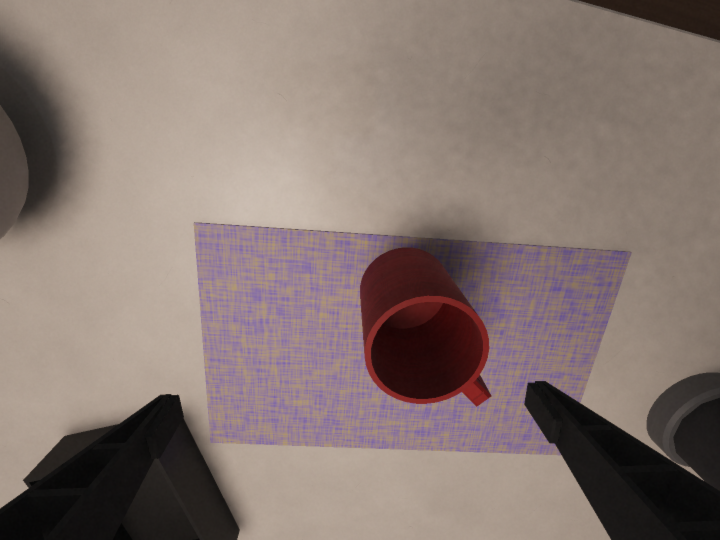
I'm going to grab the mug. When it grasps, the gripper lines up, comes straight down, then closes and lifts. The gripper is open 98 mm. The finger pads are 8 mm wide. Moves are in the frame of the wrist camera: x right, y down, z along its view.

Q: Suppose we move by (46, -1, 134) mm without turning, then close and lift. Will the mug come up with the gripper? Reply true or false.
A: true

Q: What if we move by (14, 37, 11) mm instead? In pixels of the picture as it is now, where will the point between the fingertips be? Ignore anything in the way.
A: (401, 503)

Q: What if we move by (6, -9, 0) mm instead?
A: (376, 368)

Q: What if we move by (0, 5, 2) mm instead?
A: (355, 411)

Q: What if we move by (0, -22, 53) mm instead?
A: (356, 303)

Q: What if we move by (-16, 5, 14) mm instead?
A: (307, 397)

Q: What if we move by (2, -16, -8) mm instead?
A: (363, 350)

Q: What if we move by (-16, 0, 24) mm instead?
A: (311, 374)
